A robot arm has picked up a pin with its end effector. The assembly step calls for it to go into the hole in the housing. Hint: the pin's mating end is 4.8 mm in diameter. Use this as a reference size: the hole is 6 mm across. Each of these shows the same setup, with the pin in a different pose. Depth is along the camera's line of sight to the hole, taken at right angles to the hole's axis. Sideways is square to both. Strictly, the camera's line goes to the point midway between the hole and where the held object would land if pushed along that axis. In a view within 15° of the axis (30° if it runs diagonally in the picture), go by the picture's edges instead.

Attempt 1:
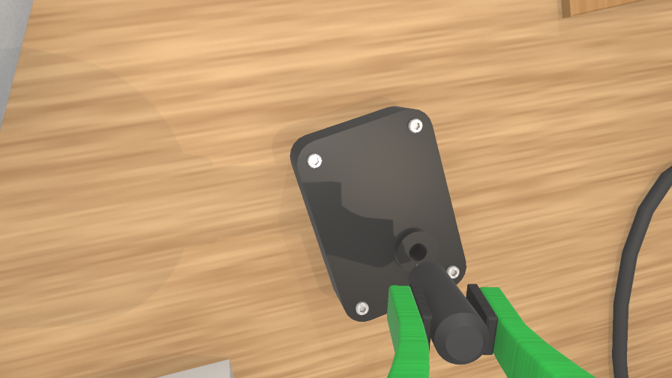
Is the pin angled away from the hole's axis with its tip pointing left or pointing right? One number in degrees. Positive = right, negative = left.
11
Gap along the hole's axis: 3.3 mm

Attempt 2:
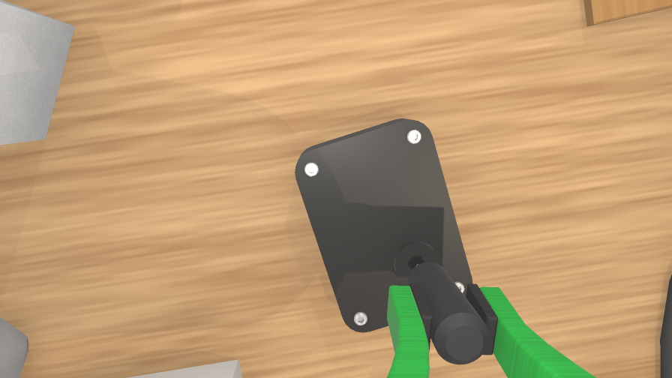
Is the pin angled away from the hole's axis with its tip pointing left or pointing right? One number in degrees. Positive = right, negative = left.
0
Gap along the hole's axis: 0.3 mm

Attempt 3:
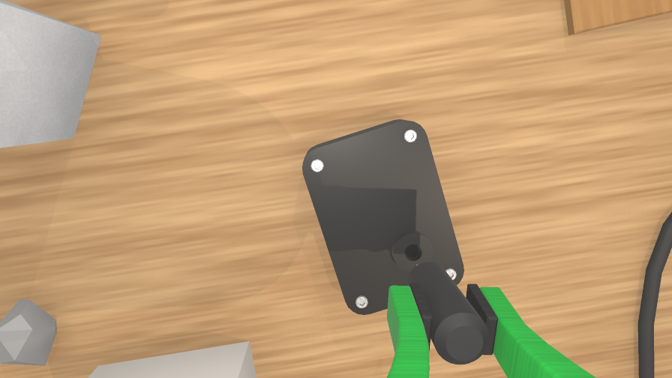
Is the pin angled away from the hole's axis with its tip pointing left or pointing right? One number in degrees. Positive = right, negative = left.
0
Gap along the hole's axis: 15.5 mm

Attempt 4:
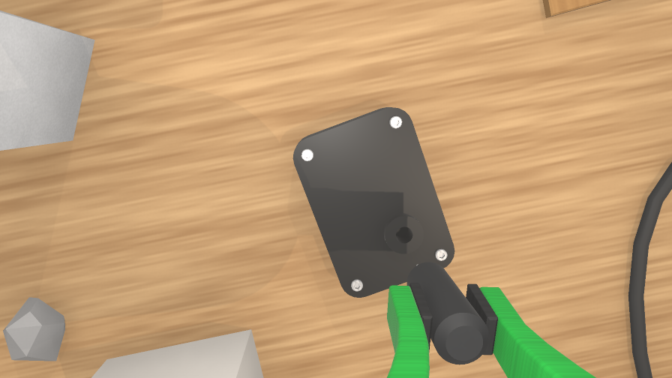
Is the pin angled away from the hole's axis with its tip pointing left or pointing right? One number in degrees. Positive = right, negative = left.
0
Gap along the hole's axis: 22.3 mm
